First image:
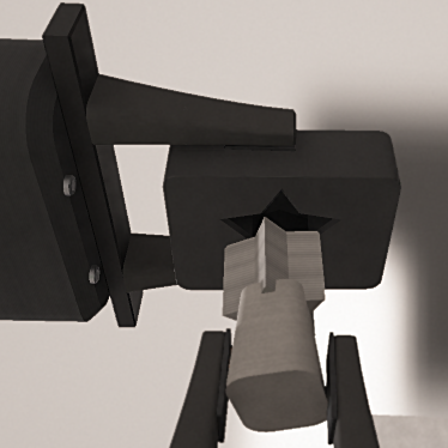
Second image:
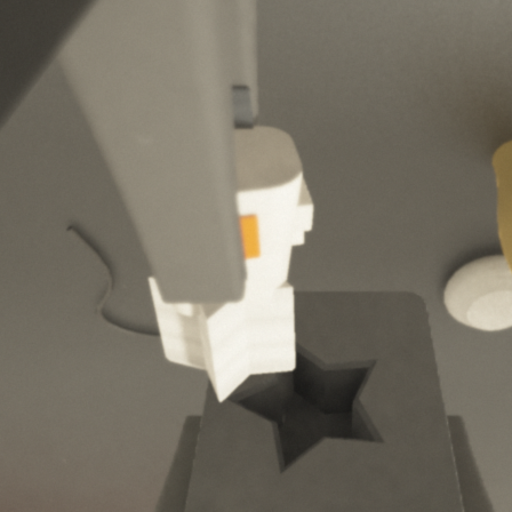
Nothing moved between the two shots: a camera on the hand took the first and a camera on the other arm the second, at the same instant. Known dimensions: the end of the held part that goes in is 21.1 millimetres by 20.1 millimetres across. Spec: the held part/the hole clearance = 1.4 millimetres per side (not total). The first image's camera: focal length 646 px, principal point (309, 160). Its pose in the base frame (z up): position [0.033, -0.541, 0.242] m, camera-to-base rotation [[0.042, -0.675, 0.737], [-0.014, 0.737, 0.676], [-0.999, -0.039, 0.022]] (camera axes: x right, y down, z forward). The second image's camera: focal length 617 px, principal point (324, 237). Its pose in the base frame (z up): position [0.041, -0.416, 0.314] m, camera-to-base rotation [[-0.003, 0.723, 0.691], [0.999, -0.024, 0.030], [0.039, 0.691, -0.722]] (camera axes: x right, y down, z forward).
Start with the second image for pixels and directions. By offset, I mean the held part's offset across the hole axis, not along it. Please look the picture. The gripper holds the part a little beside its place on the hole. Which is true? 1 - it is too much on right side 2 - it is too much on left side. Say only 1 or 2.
2

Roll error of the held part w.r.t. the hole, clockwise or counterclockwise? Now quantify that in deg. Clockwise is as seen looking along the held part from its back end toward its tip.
13 degrees counterclockwise

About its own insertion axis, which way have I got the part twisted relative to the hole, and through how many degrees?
Counterclockwise, through 13 degrees.

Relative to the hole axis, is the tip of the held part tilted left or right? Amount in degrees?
1 degree left

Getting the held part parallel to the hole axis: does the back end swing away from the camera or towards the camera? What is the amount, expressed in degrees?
1 degree towards
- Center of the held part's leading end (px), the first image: (274, 247)
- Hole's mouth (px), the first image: (280, 232)
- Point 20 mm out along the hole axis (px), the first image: (281, 298)
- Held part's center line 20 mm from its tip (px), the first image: (277, 325)
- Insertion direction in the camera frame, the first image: [-0.04, -0.68, 0.74]
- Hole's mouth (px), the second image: (311, 398)
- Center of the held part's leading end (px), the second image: (235, 350)
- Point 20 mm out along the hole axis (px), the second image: (310, 323)
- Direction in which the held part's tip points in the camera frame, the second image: [-0.01, 0.79, 0.61]
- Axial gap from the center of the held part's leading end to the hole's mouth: 15.4 mm
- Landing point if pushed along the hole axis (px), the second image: (242, 406)
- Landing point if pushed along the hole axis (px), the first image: (274, 198)
